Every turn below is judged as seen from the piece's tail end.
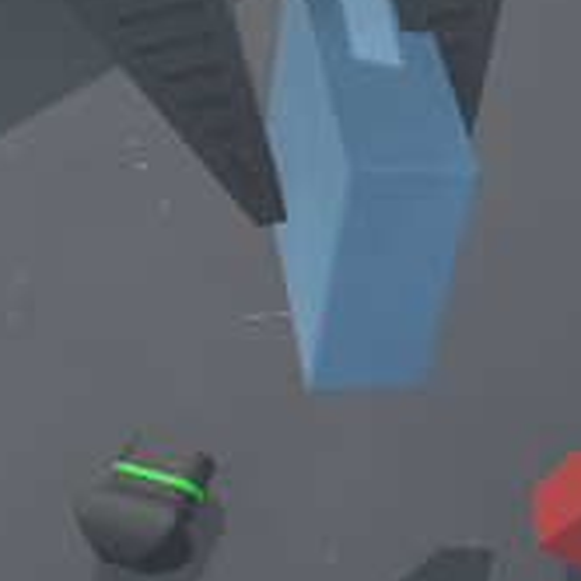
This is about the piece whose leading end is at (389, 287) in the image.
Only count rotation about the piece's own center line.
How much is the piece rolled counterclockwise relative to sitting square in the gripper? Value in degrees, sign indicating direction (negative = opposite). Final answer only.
18
